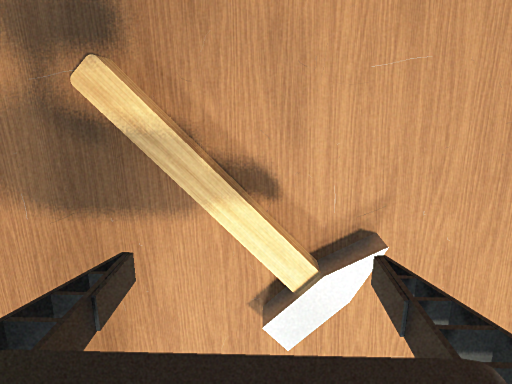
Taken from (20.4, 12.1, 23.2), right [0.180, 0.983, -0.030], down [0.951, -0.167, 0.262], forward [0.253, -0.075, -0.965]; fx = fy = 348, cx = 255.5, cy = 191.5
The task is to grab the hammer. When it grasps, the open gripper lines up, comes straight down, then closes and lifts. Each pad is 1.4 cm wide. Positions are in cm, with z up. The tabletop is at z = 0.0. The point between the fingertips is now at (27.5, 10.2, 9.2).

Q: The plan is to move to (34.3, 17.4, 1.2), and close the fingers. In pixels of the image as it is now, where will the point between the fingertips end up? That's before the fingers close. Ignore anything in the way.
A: (376, 285)

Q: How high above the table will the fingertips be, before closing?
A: 1.2 cm

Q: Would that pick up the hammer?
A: No.
